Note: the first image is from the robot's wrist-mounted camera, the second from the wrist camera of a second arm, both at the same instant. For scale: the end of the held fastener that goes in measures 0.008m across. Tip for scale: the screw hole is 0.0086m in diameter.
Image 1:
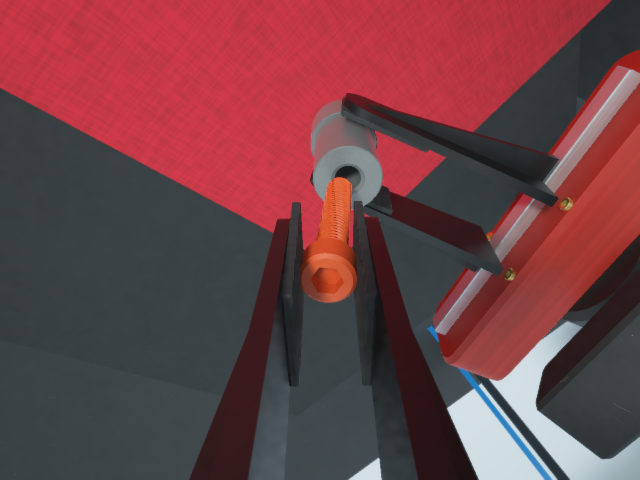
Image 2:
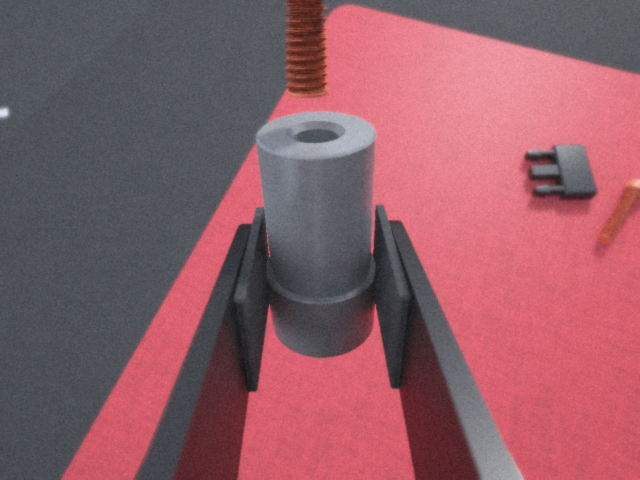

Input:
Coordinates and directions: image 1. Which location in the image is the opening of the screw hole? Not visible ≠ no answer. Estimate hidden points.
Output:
(347, 179)
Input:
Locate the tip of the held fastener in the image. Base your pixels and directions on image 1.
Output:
(339, 188)
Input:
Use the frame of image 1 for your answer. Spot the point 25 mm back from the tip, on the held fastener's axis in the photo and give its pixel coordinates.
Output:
(334, 224)
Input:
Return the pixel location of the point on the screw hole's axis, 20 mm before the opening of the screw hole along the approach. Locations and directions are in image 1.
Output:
(351, 209)
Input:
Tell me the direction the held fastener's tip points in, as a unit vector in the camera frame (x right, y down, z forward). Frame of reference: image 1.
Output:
[0.09, -0.48, 0.87]
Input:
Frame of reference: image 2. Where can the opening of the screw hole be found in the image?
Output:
(315, 131)
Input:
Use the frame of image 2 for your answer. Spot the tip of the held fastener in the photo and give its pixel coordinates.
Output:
(307, 94)
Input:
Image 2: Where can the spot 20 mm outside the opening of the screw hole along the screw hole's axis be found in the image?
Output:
(311, 11)
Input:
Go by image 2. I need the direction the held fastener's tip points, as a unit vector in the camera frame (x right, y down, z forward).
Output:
[0.01, 0.87, 0.49]
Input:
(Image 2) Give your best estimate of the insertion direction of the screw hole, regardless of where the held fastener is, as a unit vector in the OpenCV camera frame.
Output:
[0.03, 0.81, 0.58]
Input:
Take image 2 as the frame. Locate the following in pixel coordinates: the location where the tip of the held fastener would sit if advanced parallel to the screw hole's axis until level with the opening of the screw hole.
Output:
(309, 126)
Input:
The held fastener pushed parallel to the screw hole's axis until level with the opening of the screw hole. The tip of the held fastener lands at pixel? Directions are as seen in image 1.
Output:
(339, 180)
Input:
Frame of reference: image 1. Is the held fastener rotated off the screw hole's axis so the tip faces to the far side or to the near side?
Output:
Far side
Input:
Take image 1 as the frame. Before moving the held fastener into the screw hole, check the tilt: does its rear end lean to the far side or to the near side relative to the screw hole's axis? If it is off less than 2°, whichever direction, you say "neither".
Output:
Near side
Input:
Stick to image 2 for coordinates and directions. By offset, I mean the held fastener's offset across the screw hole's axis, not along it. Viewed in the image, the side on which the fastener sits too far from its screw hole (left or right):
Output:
Left
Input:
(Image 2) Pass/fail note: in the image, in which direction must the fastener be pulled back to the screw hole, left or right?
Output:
Right
